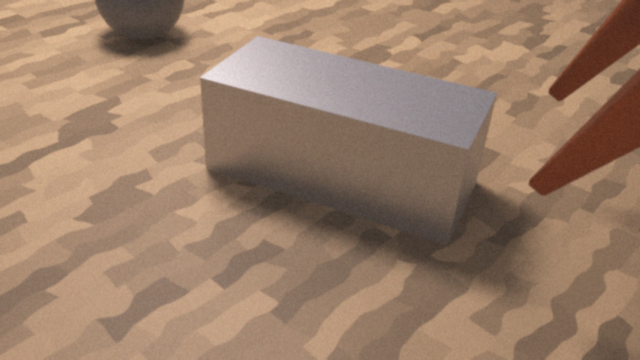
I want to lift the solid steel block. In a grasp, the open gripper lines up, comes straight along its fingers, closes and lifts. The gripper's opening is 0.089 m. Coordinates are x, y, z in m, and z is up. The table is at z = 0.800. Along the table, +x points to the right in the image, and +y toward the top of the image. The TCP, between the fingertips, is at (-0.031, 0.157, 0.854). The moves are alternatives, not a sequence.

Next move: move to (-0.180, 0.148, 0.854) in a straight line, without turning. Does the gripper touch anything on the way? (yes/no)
yes

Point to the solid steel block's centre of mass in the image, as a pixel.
(345, 132)

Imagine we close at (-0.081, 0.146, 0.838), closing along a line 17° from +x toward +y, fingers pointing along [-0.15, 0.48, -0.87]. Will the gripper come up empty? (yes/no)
yes
